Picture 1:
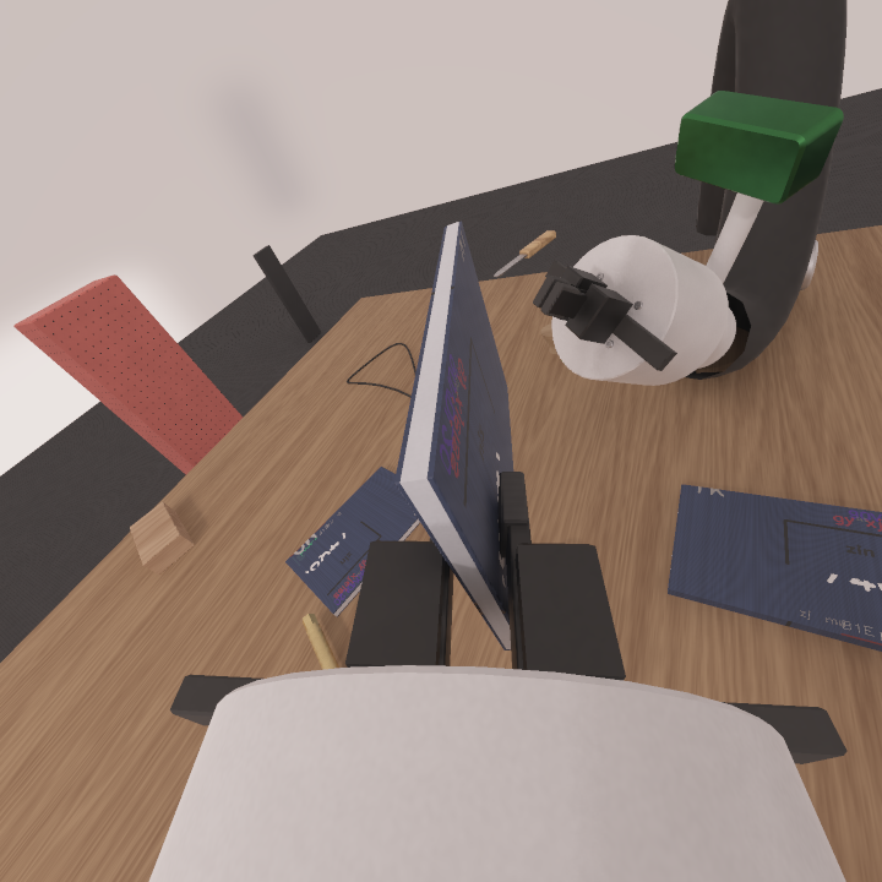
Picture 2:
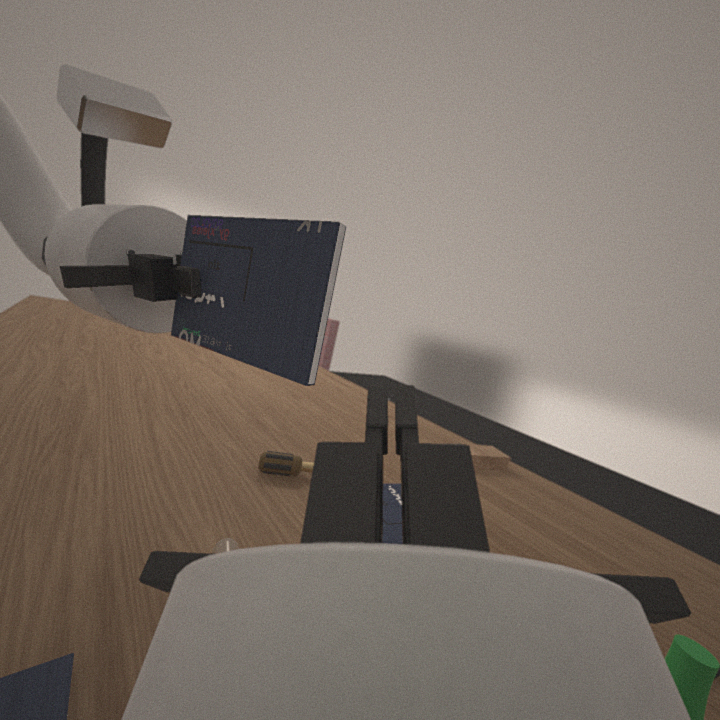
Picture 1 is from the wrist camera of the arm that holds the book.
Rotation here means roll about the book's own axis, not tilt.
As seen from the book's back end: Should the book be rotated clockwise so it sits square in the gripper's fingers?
Yes
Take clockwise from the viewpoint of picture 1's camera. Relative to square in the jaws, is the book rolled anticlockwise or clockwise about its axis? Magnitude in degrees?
15° anticlockwise
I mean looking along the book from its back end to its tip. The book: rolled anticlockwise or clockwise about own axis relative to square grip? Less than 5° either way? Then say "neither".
Anticlockwise
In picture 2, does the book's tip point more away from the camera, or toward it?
Toward
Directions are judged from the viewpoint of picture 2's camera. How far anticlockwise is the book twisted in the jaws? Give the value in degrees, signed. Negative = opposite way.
-15
